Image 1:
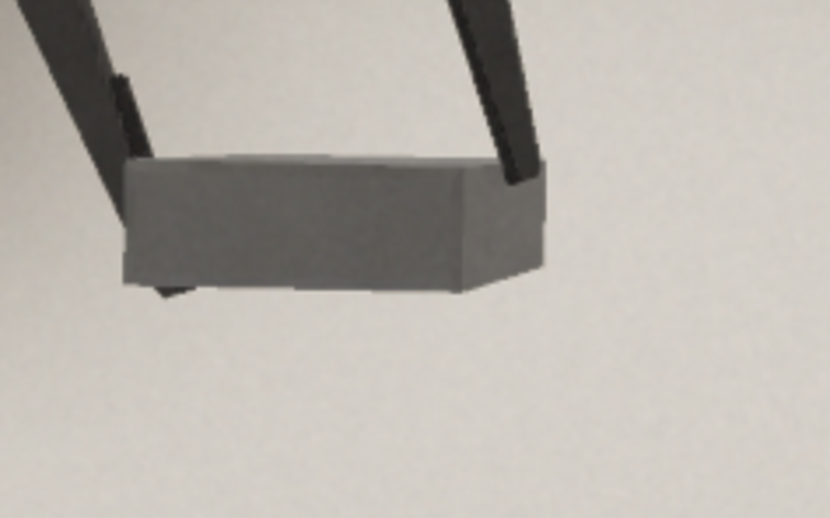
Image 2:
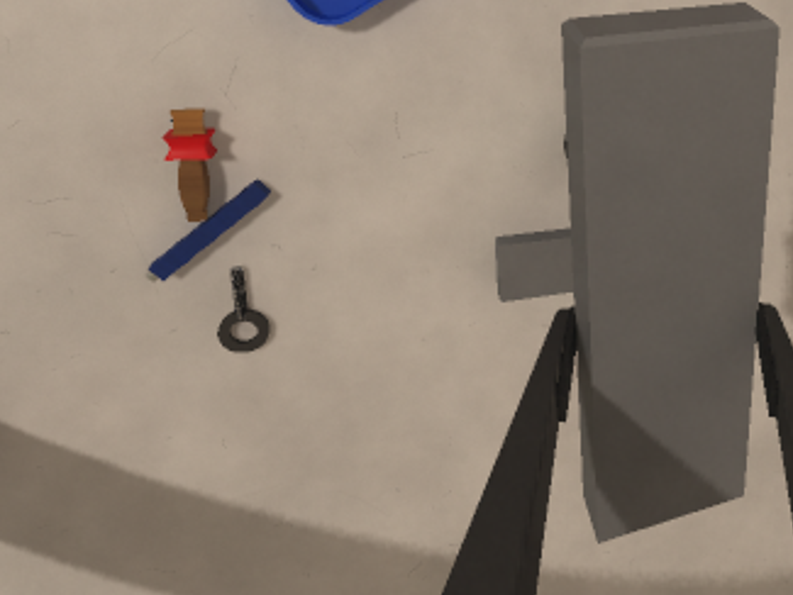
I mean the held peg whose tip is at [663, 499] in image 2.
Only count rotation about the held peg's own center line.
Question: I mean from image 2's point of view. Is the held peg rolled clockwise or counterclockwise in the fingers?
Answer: Counterclockwise
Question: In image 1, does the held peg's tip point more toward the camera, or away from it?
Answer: Toward
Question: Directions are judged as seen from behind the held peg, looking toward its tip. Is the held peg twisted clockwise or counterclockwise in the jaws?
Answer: Counterclockwise
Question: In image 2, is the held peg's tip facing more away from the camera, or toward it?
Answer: Away
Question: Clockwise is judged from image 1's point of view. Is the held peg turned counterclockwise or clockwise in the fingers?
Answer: Clockwise
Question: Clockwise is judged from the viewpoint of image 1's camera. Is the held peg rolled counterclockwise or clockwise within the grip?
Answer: Clockwise
